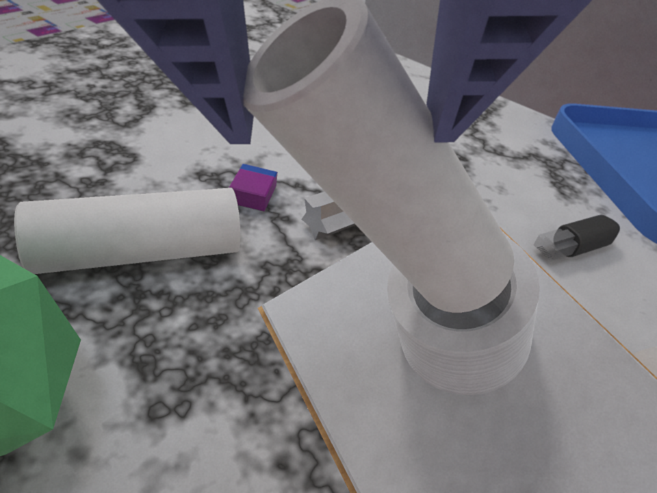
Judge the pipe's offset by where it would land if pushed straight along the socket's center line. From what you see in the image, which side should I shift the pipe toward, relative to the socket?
The left
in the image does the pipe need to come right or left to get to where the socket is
left
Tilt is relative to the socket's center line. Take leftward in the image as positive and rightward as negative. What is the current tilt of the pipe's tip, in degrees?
-19°
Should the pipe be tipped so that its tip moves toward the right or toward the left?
Its tip should move toward the left.
